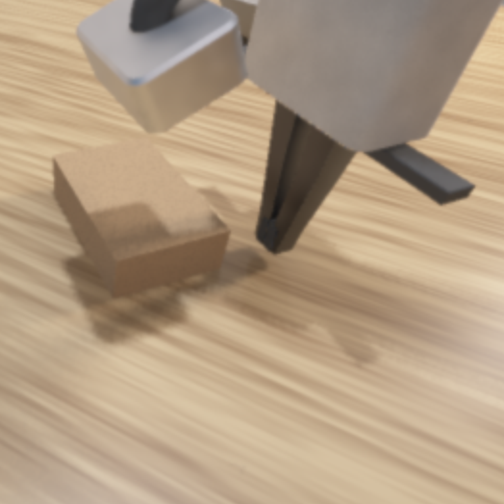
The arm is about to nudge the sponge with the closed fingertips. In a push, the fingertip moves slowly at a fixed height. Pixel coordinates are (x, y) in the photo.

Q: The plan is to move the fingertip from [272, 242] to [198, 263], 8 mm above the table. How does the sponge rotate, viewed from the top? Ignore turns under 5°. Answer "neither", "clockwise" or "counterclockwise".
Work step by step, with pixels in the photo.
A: In the photo, it goes mostly left.
The center of mass is at [131, 208]. Projected to the push's height, it's at [131, 215].
The push's line passes below the center of mass.
Pushing left, below the center of mass, turns it clockwise.
Answer: clockwise
